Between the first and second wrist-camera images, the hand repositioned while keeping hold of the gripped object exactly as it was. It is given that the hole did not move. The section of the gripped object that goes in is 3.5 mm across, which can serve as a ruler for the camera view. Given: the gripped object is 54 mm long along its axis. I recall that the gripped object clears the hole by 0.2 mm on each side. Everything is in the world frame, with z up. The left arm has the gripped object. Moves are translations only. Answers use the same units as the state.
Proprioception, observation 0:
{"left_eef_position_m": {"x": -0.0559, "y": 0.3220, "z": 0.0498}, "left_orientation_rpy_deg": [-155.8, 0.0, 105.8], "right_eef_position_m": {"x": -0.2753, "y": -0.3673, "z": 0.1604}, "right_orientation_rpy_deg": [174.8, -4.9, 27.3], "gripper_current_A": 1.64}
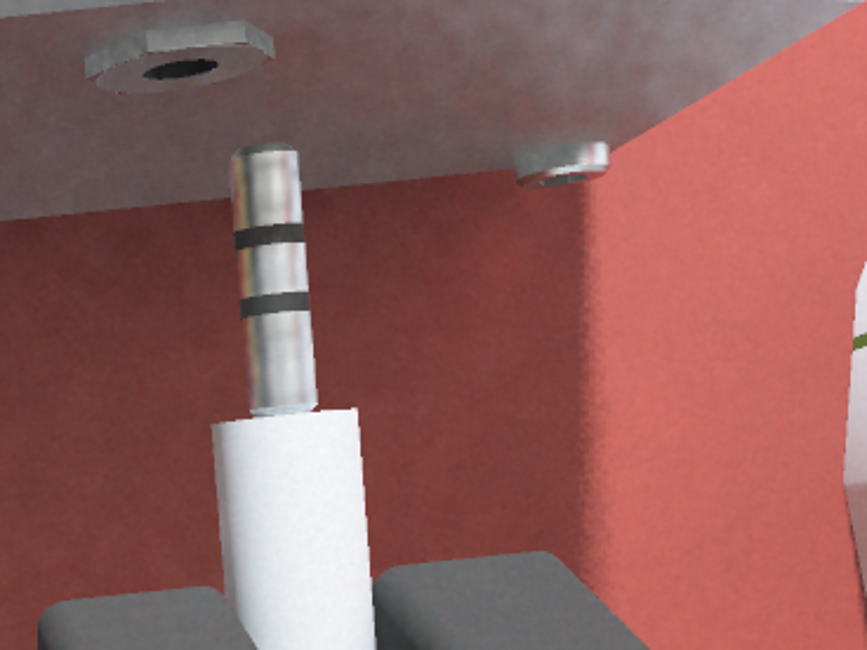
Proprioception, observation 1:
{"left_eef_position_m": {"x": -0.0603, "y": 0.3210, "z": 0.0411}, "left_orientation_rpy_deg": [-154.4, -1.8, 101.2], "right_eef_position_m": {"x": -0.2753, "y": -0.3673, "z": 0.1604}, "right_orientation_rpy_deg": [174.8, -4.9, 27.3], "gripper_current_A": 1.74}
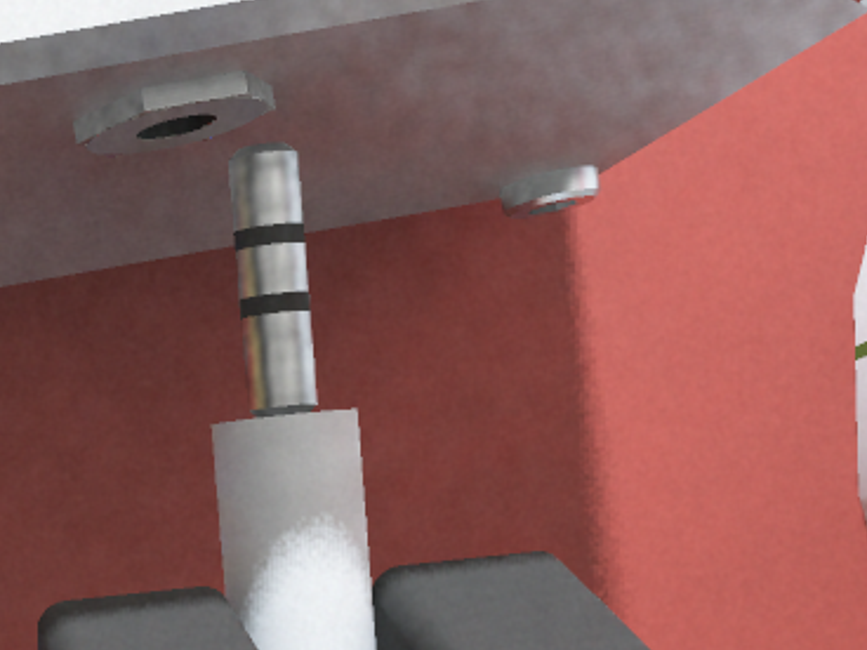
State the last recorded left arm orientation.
[-154.4, -1.8, 101.2]
